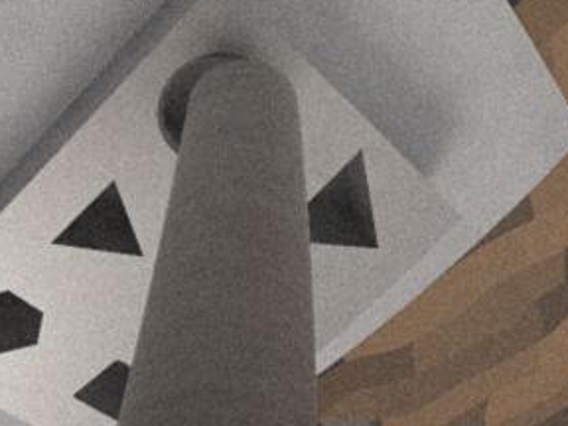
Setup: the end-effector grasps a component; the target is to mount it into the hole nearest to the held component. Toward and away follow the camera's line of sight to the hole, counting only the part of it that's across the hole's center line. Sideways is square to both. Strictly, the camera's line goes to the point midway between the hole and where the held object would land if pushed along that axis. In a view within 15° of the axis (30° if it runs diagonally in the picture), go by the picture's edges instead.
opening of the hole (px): (217, 110)
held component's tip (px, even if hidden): (243, 106)
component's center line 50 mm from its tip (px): (237, 213)
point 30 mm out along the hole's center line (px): (241, 155)
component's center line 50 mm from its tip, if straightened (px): (296, 189)
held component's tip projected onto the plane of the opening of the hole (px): (240, 101)
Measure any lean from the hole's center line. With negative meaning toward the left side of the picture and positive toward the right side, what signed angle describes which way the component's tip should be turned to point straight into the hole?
-16°
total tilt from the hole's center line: 16 degrees
